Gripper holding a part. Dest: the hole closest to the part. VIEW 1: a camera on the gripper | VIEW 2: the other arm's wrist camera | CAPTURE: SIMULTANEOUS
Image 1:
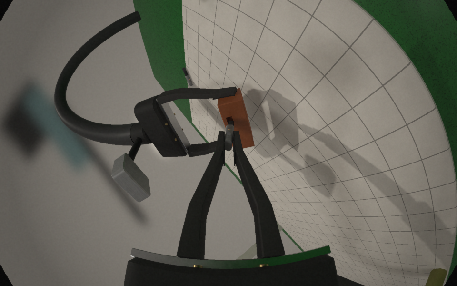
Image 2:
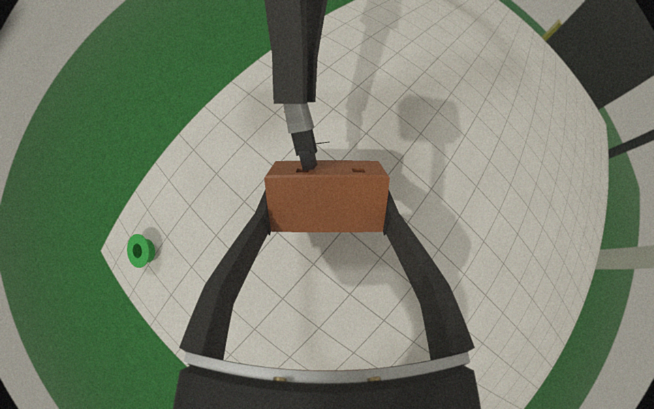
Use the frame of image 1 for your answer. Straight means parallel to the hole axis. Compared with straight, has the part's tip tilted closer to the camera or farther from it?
Farther from the camera.
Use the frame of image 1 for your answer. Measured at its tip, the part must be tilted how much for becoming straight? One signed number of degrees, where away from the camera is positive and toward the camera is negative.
-10°
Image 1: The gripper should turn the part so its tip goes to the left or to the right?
So the tip goes to the left.
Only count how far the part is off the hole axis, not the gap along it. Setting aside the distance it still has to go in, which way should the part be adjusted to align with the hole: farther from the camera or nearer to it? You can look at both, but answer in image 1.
Nearer
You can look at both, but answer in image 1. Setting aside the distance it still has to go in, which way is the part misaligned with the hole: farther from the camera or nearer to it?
Farther
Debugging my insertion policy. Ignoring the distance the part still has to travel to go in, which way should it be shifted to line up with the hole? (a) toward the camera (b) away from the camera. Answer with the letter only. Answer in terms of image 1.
a
